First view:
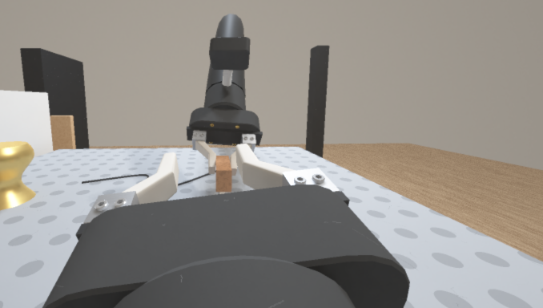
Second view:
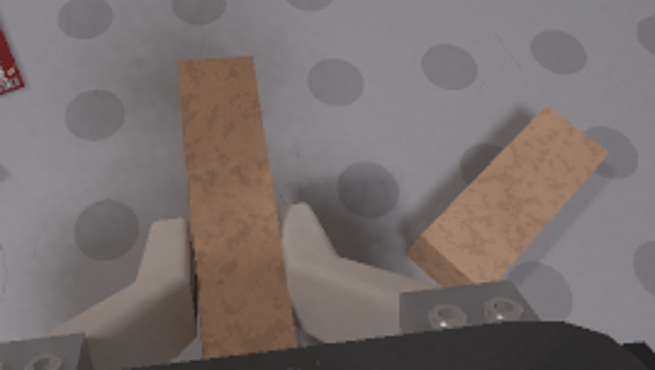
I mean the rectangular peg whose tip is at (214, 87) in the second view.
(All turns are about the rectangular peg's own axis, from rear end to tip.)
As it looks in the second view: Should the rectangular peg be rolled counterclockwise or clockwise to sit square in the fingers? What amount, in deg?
4.3° counterclockwise
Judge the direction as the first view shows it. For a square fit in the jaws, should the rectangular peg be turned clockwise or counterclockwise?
Clockwise
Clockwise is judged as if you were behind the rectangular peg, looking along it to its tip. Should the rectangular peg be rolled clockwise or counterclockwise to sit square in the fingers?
Counterclockwise
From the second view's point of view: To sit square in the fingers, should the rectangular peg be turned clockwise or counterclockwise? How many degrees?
4.3° counterclockwise
